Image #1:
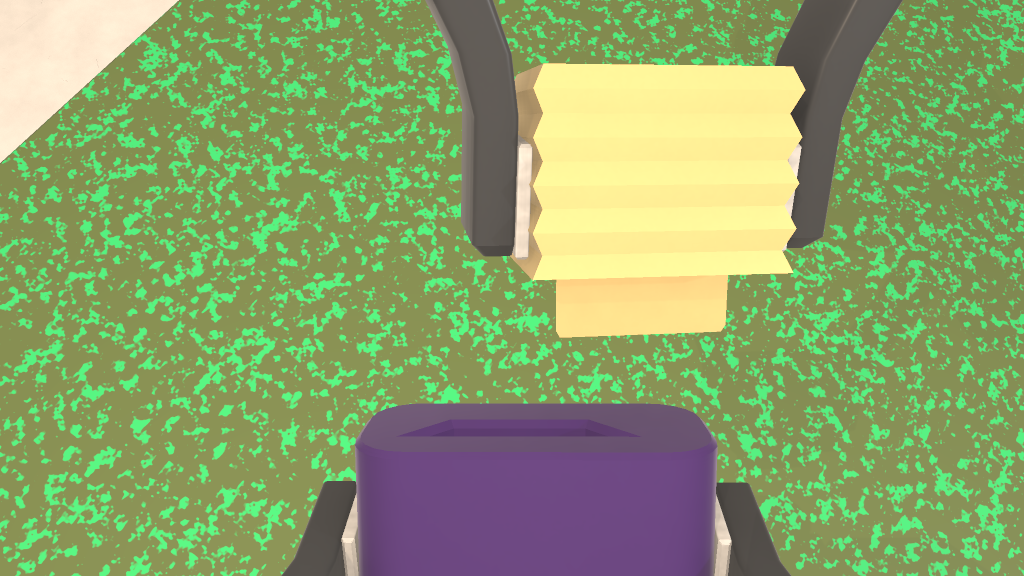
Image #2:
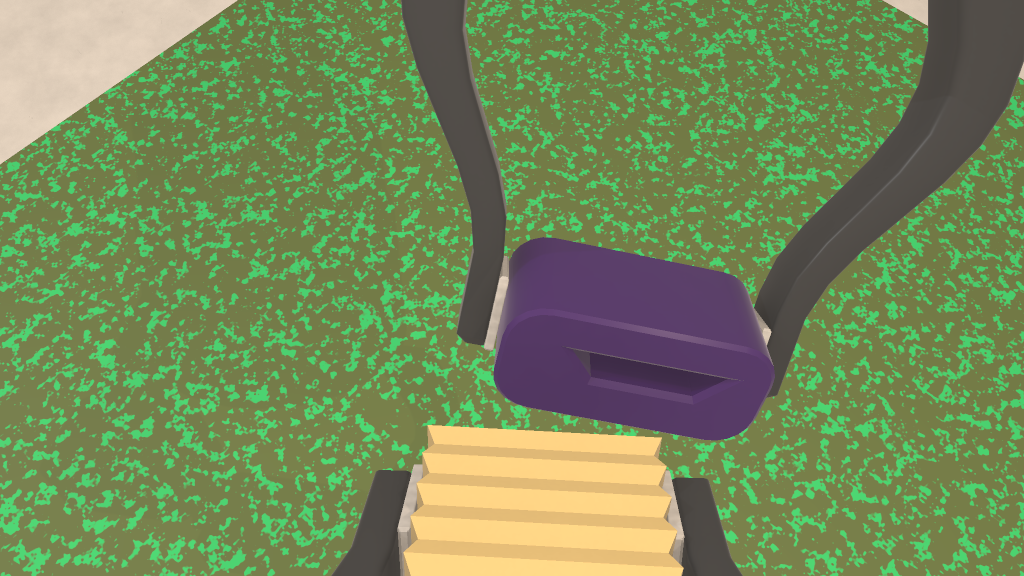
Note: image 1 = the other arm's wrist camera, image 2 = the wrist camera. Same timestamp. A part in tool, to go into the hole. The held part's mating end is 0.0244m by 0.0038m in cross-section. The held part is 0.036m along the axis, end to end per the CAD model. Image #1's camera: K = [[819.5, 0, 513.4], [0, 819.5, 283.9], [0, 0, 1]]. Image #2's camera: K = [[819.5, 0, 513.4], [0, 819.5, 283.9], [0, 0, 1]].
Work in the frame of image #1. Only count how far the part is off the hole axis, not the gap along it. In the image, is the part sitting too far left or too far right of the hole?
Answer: Right
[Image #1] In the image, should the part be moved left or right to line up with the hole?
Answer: Left
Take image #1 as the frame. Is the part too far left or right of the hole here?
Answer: right
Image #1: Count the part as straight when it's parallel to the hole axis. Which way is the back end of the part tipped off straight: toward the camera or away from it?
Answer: The back end is tipped toward the camera.
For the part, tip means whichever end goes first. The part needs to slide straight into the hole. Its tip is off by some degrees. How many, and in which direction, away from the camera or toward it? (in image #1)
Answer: 2 degrees, away from the camera.
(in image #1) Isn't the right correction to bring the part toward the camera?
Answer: Yes
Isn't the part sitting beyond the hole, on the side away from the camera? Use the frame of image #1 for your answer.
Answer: Yes
